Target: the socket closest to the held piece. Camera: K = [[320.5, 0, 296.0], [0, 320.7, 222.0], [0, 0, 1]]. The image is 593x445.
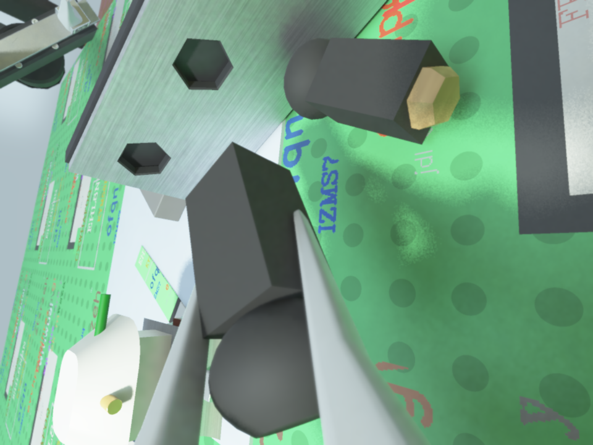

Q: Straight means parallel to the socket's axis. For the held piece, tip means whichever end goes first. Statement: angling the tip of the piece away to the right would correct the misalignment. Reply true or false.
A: false
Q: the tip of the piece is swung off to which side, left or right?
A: right
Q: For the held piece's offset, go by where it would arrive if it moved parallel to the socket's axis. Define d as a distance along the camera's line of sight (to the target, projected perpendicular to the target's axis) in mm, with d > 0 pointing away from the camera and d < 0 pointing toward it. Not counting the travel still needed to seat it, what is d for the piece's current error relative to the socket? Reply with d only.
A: -3
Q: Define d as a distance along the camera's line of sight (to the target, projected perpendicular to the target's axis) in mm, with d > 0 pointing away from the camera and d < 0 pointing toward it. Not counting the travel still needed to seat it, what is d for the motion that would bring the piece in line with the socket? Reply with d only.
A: 3
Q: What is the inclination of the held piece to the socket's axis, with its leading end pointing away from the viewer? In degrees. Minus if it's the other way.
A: 3
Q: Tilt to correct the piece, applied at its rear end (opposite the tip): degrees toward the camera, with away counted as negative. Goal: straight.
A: -3°
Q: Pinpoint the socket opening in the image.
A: [203, 66]
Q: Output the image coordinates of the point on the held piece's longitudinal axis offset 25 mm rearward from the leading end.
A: [251, 232]
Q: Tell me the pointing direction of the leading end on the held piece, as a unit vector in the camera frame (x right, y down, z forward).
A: [-0.29, -0.78, 0.55]
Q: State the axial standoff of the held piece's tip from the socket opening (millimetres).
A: 61 mm
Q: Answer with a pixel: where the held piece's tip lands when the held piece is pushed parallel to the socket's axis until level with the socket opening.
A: [200, 60]
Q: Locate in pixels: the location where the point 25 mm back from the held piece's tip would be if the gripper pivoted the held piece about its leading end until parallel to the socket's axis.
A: [255, 233]
